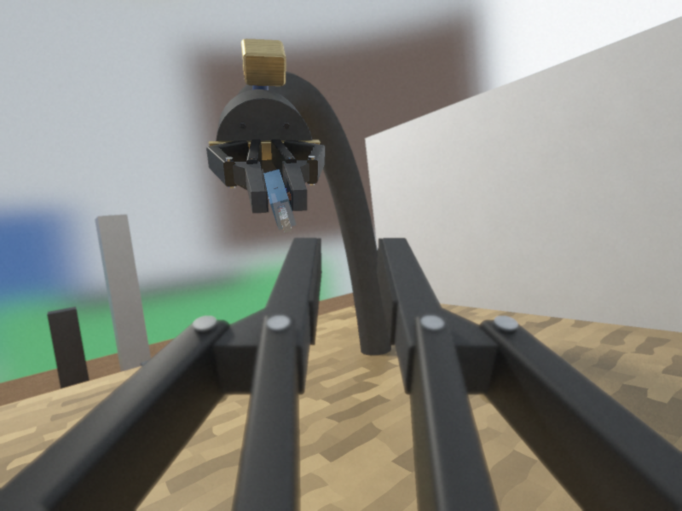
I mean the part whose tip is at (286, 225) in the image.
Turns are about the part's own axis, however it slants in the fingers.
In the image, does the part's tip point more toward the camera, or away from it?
Toward
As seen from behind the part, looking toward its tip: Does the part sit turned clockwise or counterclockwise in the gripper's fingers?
Clockwise
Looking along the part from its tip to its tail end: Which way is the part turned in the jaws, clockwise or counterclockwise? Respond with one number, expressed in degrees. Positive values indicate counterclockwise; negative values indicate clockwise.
15
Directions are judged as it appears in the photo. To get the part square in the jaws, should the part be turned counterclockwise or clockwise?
Clockwise
